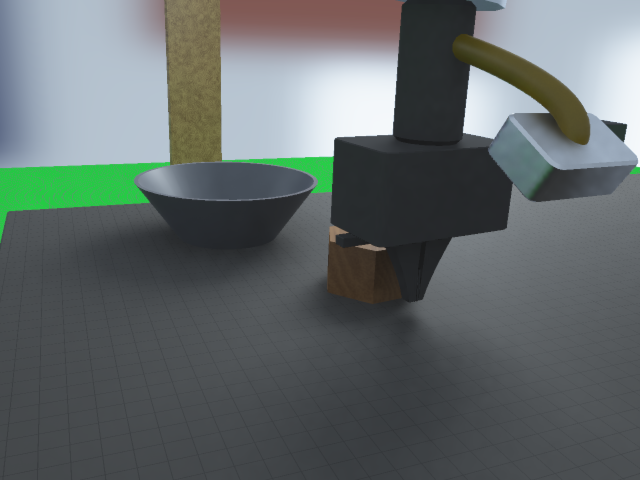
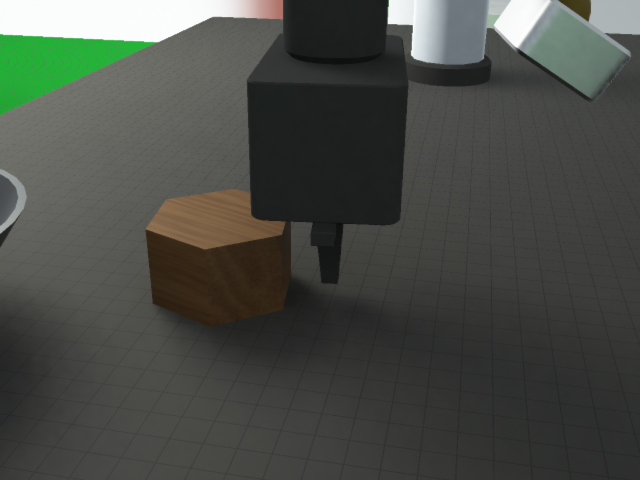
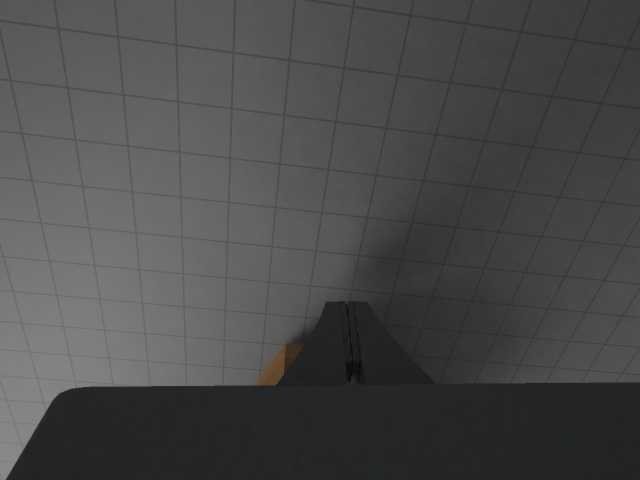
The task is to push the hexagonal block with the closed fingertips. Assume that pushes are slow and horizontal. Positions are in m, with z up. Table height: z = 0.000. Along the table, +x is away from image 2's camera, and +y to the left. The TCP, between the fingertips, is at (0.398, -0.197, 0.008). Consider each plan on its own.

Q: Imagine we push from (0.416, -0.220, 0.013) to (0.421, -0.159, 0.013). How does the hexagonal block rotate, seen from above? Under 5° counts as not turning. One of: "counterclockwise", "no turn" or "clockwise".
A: counterclockwise

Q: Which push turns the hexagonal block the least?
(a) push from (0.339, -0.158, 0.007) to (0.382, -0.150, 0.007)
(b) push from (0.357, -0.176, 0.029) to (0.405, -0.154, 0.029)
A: (a)

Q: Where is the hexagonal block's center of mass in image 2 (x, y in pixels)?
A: (222, 253)

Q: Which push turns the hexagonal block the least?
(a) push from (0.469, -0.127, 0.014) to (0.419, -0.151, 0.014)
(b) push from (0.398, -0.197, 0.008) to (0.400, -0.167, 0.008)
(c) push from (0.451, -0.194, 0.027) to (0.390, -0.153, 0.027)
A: (b)

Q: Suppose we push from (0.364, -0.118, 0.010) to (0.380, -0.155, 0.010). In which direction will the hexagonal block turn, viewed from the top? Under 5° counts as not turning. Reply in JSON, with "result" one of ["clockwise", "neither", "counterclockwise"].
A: {"result": "counterclockwise"}

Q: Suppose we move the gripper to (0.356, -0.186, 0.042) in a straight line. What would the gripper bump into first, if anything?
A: Nothing
